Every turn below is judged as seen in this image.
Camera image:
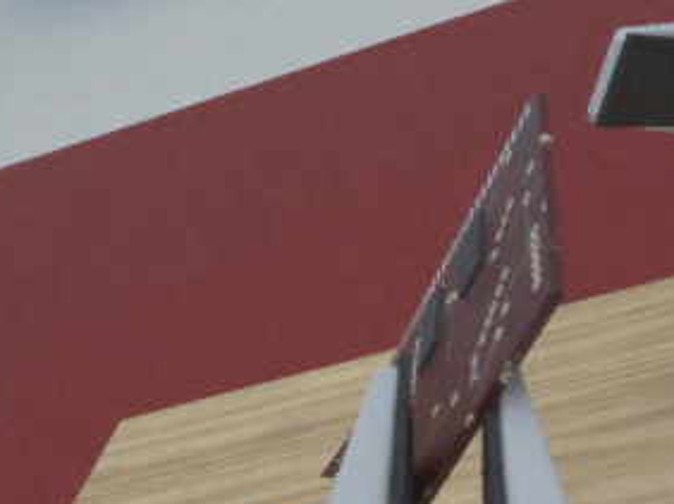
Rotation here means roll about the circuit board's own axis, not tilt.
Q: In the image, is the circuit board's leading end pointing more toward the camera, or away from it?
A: Away
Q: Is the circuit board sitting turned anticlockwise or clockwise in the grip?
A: Clockwise
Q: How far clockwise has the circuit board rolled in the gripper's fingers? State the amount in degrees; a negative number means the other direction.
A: 24.7
